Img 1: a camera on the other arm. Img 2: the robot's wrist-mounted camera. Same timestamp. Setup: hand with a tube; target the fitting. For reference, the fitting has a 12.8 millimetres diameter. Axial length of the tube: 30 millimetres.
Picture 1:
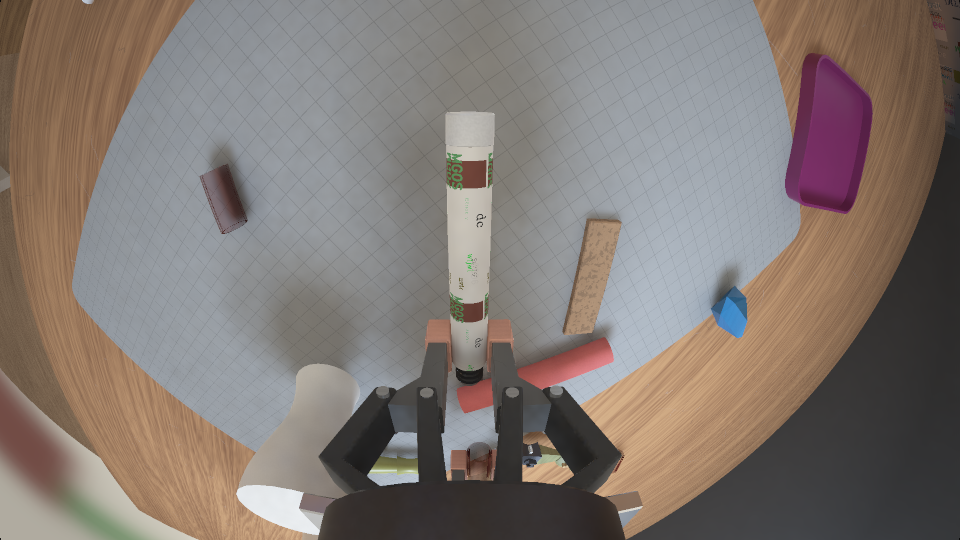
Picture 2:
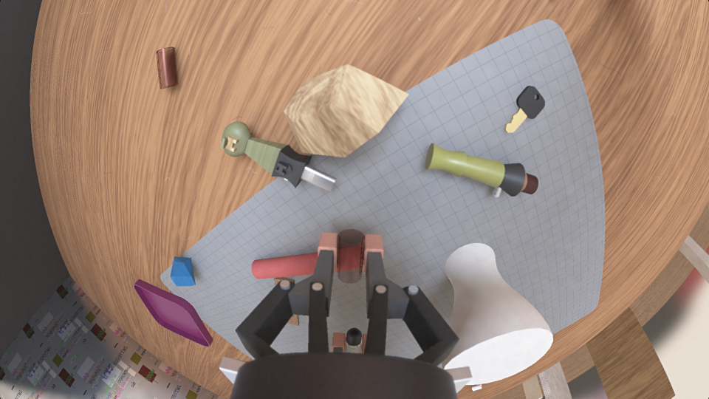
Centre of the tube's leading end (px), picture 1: (479,451)
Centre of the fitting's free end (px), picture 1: (469,378)
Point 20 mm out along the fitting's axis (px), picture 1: (469,404)
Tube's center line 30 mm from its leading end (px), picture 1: (478,472)
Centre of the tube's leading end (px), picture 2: (349,274)
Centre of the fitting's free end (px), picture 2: (354,332)
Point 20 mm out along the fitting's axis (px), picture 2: (355,319)
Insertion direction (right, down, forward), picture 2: [-0.04, 0.88, 0.47]
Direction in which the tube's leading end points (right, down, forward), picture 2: [-0.04, 0.88, 0.47]
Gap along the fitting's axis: 69.4 mm
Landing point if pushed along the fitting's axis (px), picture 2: (347,332)
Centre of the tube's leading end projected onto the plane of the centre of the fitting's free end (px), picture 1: (481,378)
